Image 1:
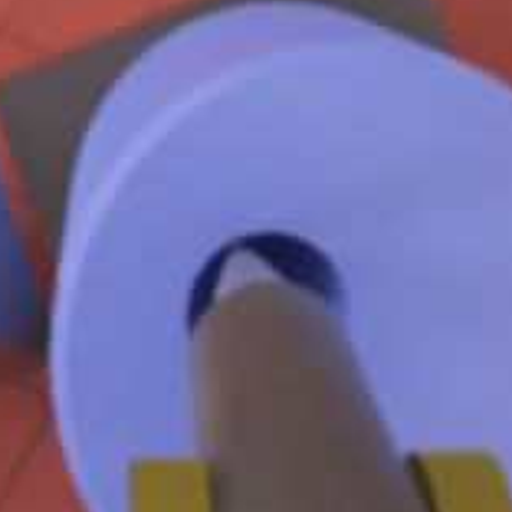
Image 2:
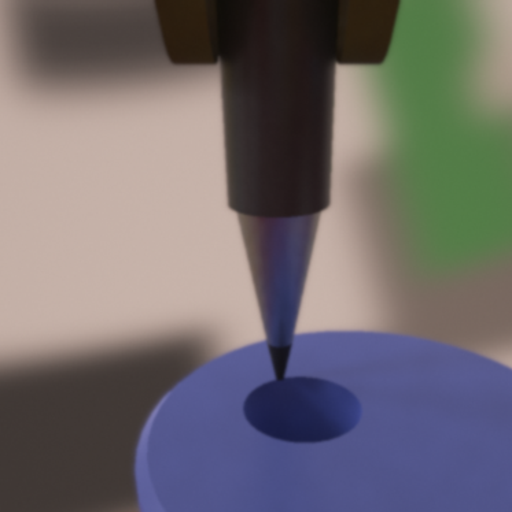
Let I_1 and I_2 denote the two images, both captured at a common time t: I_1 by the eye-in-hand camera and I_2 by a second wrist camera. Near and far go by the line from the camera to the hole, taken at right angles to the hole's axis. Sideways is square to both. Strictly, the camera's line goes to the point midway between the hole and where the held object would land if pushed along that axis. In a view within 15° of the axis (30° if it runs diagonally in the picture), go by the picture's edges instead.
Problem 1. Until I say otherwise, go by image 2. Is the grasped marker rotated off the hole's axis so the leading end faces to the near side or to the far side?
Far side

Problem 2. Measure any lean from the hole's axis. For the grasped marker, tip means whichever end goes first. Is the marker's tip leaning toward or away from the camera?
It's leaning away from the camera.

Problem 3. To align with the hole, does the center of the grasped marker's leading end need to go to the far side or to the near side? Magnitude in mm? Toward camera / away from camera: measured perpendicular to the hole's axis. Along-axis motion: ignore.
Near side, 6.9 mm

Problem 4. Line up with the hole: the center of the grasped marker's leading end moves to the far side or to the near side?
Near side

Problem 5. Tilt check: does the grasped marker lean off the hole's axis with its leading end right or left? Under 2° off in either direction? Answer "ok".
ok
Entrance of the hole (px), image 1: (268, 317)
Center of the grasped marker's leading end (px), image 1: (237, 248)
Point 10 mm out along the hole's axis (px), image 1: (282, 352)
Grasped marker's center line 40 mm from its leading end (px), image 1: (291, 445)
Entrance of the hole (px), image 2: (302, 406)
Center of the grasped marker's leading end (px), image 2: (279, 378)
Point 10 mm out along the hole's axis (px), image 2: (303, 344)
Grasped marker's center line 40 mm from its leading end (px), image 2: (278, 97)
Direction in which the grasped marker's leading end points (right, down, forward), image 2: [0.01, 0.88, 0.48]
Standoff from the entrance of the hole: 0.6 mm
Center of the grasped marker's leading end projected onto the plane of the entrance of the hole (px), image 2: (279, 381)
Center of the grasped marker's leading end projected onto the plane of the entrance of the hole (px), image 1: (237, 246)

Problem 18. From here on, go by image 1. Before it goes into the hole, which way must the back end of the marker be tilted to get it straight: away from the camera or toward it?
The back end must be tilted 3° toward the camera.

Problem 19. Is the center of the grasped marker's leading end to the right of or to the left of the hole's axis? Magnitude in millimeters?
Left, 0.5 mm
